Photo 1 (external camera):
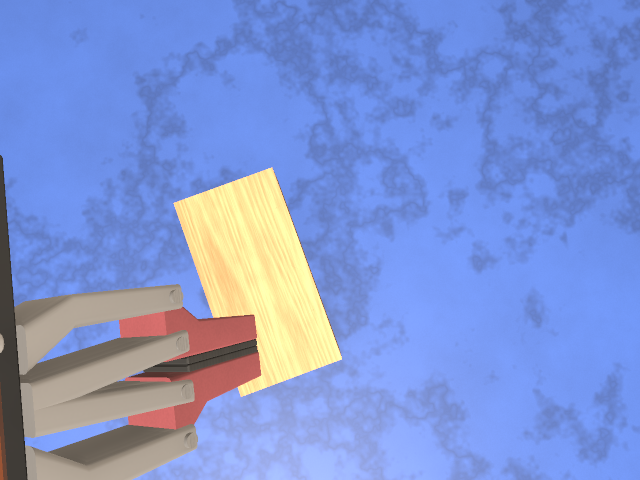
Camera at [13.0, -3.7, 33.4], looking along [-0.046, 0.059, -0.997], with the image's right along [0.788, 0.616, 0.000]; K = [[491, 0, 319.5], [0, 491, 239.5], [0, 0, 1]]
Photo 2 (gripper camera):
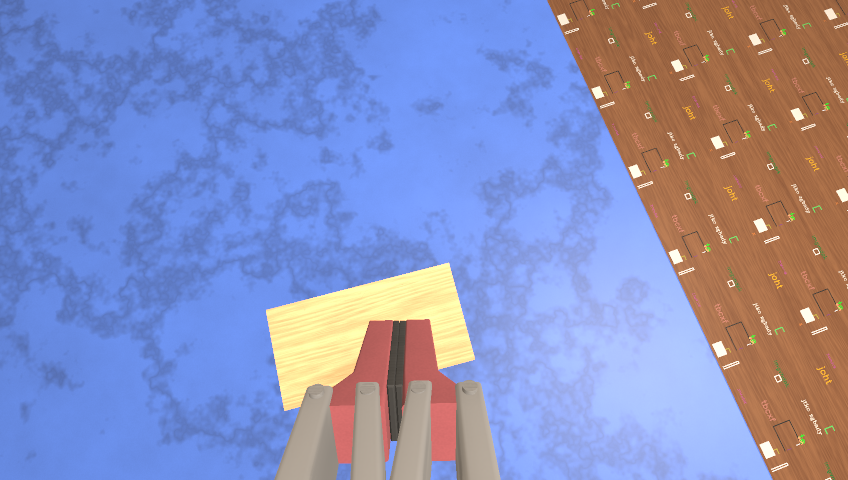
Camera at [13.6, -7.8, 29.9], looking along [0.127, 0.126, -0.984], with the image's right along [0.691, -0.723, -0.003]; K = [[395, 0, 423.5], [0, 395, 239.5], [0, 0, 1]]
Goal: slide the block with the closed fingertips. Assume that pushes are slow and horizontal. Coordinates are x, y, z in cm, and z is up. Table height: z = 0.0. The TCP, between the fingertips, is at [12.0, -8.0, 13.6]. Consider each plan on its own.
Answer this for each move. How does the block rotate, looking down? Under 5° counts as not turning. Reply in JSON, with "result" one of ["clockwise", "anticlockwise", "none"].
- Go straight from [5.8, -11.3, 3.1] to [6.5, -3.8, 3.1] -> {"result": "clockwise"}
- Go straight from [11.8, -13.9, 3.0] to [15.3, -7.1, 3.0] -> {"result": "anticlockwise"}
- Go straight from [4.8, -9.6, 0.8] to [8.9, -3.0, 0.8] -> {"result": "clockwise"}
